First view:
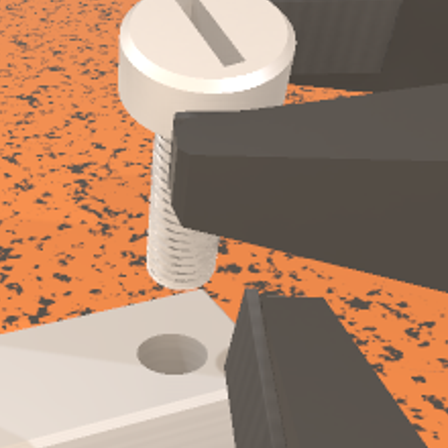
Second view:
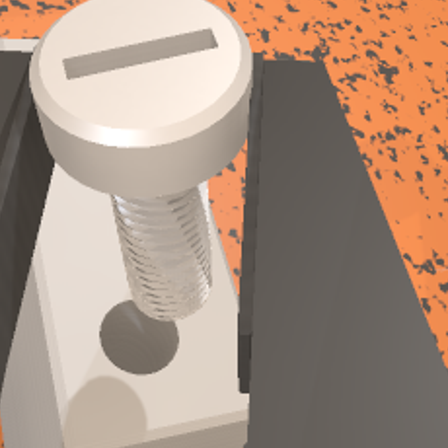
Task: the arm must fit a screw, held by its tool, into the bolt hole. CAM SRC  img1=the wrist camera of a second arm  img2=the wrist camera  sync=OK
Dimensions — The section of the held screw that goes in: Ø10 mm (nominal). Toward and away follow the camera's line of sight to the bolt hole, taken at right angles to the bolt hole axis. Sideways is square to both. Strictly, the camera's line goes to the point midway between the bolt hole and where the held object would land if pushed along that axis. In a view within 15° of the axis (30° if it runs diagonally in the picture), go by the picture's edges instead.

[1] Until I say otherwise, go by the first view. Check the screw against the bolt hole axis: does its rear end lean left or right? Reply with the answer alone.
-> right
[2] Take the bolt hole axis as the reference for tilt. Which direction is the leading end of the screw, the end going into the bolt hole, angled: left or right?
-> left
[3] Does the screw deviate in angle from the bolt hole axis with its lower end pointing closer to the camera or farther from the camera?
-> farther
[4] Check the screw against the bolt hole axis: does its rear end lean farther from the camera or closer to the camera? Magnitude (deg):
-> closer, 20°
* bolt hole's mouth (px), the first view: [172, 353]
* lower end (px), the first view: [180, 265]
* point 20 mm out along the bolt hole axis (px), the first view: [176, 235]
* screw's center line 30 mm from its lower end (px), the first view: [199, 97]
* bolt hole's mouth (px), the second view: [139, 336]
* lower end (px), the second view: [171, 285]
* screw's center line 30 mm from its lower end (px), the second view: [150, 123]
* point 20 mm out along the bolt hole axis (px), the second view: [184, 260]
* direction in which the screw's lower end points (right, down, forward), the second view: [-0.05, 0.66, 0.75]
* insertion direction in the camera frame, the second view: [-0.39, 0.62, 0.68]
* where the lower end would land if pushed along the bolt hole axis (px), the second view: [139, 340]
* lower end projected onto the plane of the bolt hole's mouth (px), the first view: [177, 353]
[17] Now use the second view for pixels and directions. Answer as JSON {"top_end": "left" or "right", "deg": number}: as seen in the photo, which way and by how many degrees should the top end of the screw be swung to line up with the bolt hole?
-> {"top_end": "right", "deg": 18}
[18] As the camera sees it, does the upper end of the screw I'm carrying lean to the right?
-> No
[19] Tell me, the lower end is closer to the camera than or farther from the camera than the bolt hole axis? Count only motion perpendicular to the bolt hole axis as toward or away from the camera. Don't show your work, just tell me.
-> closer
